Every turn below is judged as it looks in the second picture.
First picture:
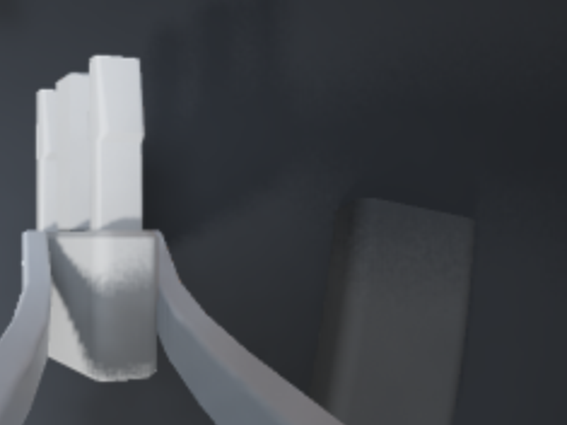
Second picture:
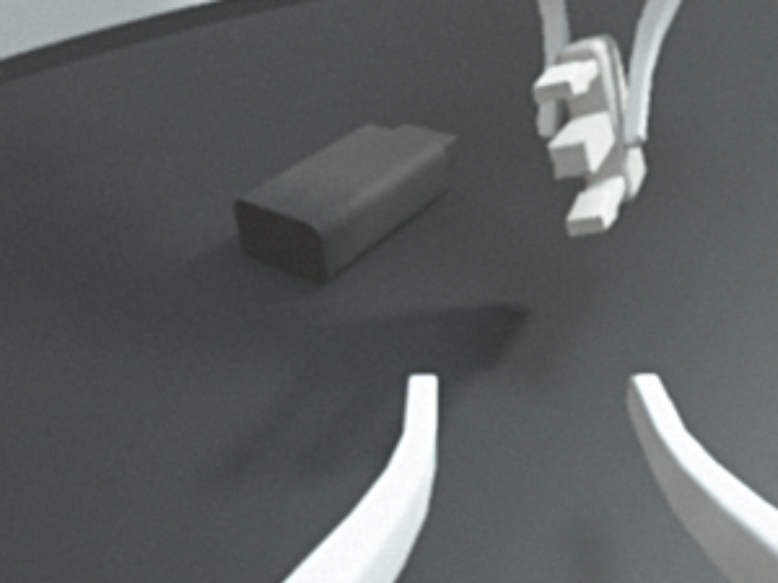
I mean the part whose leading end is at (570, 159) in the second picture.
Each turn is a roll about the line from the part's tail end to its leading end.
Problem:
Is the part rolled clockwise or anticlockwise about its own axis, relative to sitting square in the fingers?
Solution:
anticlockwise
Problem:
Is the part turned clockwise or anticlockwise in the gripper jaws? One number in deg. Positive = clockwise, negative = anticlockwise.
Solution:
-15
